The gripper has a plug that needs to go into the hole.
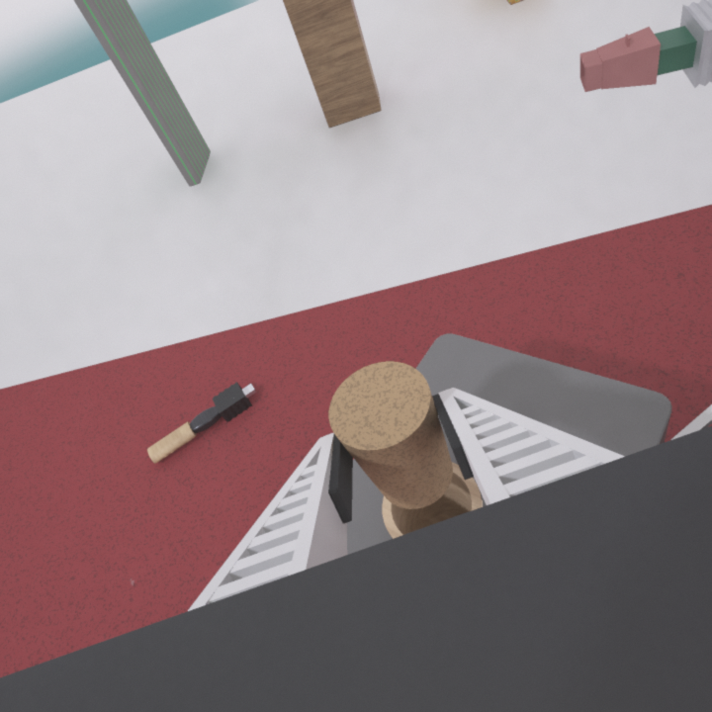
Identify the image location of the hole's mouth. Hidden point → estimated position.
(430,503)
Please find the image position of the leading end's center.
(414,472)
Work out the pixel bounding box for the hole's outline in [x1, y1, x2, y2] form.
[391, 466, 471, 544]
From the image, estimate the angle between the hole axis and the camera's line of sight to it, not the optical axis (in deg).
26 deg
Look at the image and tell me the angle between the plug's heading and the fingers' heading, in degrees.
59 deg
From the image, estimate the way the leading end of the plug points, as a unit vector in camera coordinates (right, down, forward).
[0.32, 0.64, 0.70]
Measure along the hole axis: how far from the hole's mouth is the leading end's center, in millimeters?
13.9 mm
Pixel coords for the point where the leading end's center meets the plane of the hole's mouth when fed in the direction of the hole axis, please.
(424,493)
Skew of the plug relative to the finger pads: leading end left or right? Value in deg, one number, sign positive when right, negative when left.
0
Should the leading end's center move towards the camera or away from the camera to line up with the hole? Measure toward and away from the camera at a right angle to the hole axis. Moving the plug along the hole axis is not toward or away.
towards
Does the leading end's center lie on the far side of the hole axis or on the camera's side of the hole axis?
far side
